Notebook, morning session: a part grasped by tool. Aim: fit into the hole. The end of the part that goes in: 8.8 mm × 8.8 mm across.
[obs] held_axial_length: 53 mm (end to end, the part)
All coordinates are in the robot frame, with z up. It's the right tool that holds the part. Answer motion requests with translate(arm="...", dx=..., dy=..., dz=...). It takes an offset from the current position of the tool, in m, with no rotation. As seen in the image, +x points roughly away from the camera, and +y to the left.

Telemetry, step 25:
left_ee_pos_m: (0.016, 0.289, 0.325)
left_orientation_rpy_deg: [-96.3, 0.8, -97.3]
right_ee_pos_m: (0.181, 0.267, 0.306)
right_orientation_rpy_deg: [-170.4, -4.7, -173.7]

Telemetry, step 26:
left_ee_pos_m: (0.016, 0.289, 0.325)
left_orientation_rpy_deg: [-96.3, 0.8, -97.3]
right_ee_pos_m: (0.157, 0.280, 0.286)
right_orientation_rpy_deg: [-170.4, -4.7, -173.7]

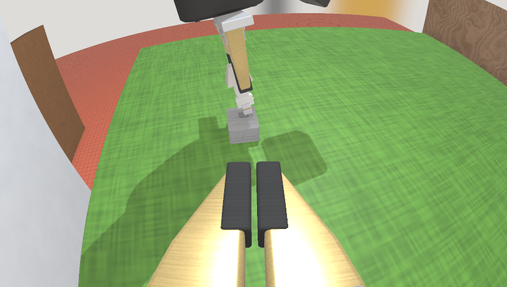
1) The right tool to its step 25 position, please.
translate(arm="right", dx=0.024, dy=-0.013, dz=0.020)

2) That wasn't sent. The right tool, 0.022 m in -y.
translate(arm="right", dx=0.000, dy=-0.022, dz=0.000)

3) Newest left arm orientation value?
[-96.3, 0.8, -97.3]
